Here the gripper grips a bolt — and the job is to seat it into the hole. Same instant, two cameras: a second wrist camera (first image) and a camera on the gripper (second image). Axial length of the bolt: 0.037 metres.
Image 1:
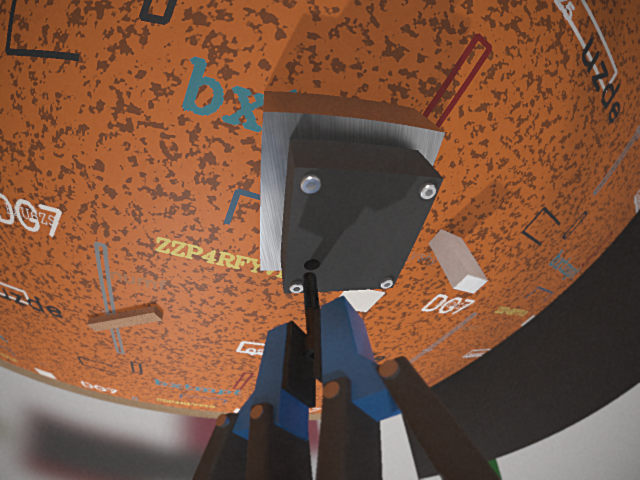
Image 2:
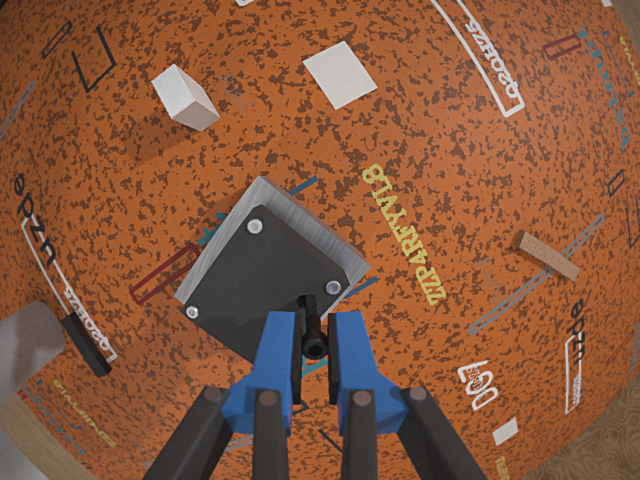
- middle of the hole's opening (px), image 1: [312, 264]
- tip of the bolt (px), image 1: [309, 276]
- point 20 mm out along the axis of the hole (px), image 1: [319, 304]
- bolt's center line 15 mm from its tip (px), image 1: [311, 304]
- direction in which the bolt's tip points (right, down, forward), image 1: [-0.08, -0.66, 0.74]
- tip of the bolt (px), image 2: [311, 299]
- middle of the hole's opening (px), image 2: [304, 301]
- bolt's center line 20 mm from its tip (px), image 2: [313, 323]
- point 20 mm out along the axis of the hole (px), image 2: [303, 322]
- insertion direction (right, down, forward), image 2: [-0.02, -0.23, 0.97]
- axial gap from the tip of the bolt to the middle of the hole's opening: 2.8 mm
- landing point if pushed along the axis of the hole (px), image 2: [311, 296]
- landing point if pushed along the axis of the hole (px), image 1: [308, 271]
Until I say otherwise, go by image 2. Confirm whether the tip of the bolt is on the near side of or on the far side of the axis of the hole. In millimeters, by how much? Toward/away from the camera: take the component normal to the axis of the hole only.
near side, 2.5 mm
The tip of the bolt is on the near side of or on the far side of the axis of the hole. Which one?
near side
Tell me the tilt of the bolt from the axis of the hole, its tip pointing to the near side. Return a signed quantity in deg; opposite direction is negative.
+5
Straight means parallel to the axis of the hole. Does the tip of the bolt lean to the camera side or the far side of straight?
It leans to the camera side, by 5°.
